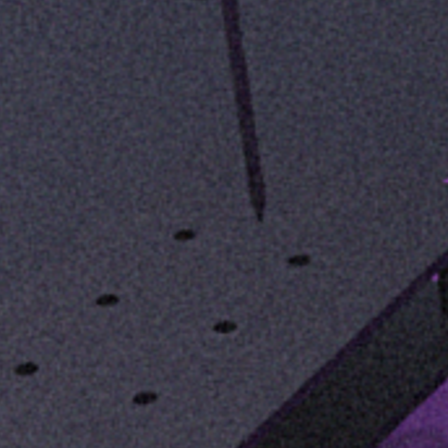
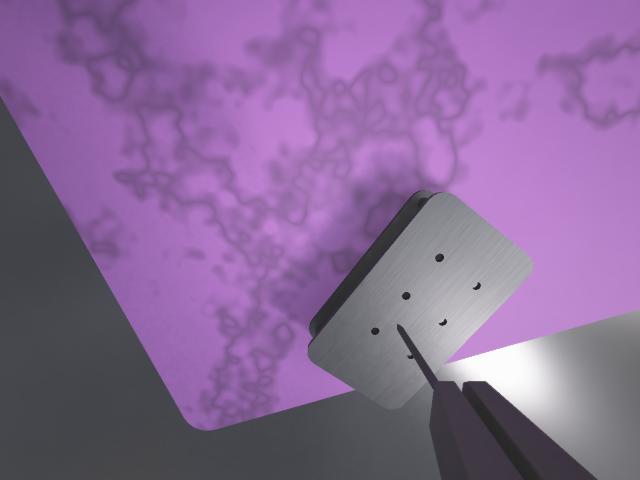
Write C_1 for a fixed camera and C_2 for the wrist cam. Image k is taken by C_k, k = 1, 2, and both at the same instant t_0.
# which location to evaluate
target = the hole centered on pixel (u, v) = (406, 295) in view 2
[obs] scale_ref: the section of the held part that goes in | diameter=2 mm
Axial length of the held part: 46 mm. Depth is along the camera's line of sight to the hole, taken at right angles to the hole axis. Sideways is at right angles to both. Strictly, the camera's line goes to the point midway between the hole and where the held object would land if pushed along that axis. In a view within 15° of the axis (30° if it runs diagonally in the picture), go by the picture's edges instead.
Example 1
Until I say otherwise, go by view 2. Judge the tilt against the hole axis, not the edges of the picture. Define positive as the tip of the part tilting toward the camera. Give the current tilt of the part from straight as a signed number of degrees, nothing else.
-4
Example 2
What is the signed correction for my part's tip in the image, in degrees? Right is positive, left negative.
3°
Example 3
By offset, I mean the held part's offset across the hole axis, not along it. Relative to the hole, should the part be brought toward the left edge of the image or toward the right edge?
It should be brought toward the right edge.
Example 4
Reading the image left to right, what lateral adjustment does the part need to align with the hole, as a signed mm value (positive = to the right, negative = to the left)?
+7.7 mm
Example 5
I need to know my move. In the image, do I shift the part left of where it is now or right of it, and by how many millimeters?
Right of it, 7.7 mm
